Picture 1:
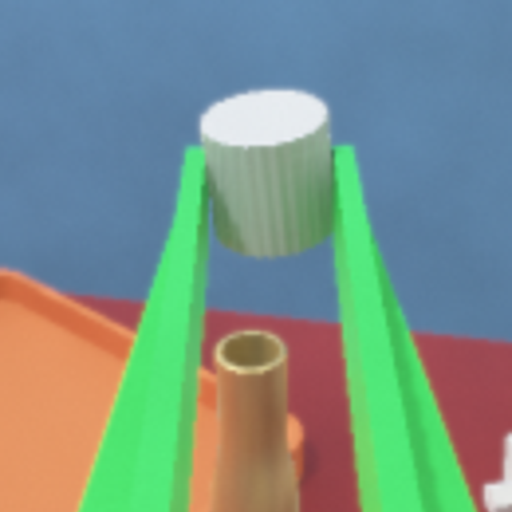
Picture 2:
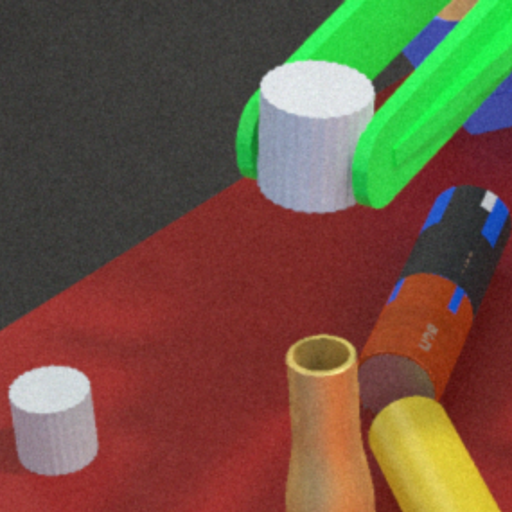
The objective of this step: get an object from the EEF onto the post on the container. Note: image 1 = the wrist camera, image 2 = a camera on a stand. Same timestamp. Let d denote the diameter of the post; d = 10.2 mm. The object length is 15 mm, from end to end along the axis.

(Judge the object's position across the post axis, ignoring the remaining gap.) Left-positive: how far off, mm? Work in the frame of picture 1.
-4 mm
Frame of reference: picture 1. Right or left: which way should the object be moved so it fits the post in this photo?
left
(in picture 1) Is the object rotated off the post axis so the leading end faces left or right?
Right
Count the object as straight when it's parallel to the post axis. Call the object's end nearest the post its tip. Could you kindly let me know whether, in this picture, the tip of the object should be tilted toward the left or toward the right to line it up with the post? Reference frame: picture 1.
The tip should be tilted toward the left.
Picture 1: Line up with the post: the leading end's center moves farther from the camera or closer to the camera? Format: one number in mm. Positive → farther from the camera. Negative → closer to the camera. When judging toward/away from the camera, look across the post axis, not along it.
+7
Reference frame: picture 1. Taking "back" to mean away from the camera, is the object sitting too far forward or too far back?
too far forward
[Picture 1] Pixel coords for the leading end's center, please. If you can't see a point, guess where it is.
(275, 224)
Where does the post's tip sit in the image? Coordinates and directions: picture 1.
(250, 350)
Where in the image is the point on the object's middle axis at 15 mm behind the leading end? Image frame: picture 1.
(263, 120)
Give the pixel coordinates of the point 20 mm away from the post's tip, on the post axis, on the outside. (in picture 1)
(247, 226)
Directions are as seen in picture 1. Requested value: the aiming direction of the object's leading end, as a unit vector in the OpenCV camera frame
[0.10, 0.90, 0.43]
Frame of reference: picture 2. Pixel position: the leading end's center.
(313, 182)
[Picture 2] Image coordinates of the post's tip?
(321, 354)
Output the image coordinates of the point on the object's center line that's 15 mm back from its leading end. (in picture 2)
(317, 91)
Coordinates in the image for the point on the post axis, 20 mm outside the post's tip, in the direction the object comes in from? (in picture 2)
(314, 239)
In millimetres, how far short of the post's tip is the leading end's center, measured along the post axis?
24 mm
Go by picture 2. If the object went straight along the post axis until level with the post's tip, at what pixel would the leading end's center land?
(321, 322)
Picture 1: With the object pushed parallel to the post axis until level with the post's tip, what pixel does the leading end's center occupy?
(277, 380)
